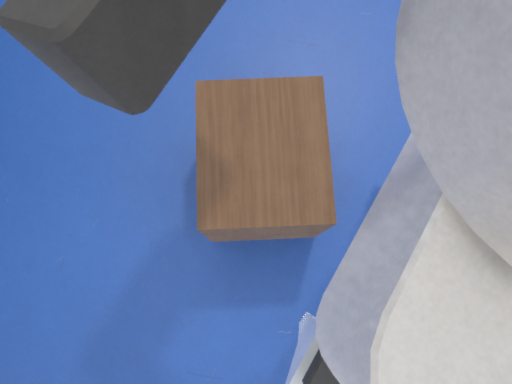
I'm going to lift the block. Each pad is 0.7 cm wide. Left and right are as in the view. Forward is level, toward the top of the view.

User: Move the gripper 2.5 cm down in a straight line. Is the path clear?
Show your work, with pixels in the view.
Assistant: Path of the gripper's tip: [365, 216] to [351, 223]
Height above the table: 4.2 cm to 1.7 cm
Nothing is in the way.
Answer: Yes
